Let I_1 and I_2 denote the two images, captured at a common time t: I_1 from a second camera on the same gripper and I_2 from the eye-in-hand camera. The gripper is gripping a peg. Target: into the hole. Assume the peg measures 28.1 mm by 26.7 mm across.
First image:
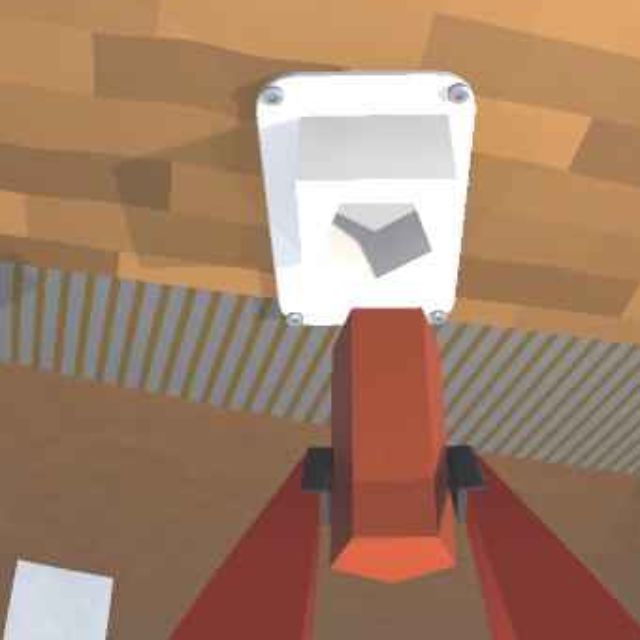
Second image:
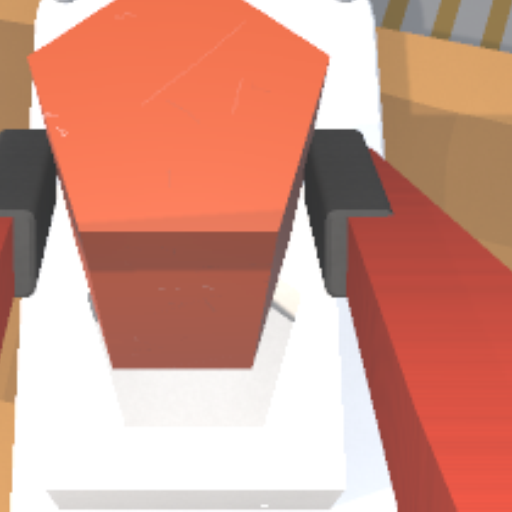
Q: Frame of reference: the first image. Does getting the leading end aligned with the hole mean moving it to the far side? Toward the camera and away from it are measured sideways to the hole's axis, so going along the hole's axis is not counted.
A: yes
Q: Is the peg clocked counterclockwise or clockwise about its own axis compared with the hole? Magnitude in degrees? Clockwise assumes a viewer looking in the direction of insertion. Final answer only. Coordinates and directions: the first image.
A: 0 degrees
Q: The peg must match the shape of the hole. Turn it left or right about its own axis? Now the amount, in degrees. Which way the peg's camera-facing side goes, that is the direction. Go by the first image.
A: 0 degrees
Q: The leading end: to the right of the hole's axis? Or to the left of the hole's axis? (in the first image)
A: right
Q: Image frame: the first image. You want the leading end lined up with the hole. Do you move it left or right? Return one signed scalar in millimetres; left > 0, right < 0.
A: 1.7
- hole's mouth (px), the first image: [376, 238]
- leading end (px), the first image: [386, 337]
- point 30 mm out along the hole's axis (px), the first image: [379, 320]
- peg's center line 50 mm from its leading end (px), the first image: [392, 513]
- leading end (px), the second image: [182, 273]
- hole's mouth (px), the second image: [194, 329]
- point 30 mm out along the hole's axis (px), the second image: [194, 279]
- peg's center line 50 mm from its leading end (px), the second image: [179, 143]
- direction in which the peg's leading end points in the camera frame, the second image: [0.01, 0.47, 0.88]
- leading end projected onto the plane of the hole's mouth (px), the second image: [183, 334]
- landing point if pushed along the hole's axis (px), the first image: [382, 237]
